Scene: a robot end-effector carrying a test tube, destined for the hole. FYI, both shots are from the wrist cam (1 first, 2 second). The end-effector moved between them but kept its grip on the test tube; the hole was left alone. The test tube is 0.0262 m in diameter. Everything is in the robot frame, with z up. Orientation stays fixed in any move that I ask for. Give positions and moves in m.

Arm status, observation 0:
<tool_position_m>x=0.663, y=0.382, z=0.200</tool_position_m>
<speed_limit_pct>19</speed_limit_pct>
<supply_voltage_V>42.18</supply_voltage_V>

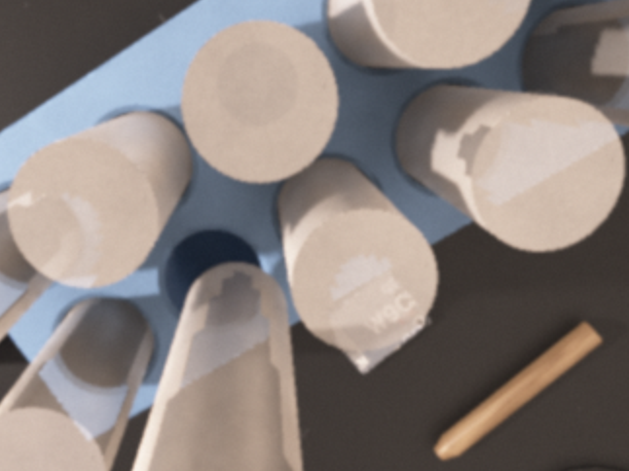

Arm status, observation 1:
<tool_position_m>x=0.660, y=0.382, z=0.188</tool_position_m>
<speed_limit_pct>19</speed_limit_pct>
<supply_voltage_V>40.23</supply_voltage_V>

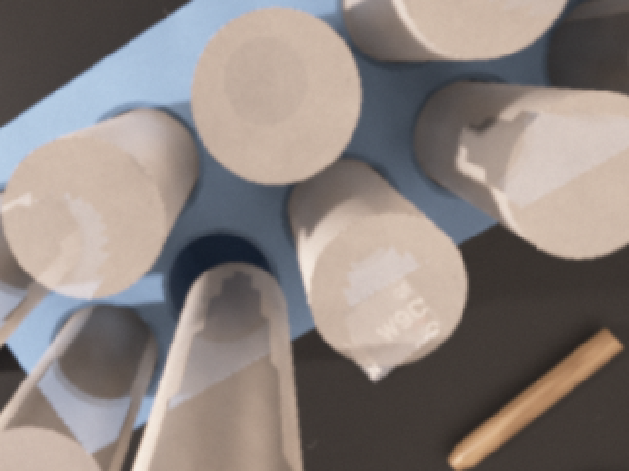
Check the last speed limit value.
19%
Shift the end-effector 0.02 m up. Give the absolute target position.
x=0.660, y=0.382, z=0.208
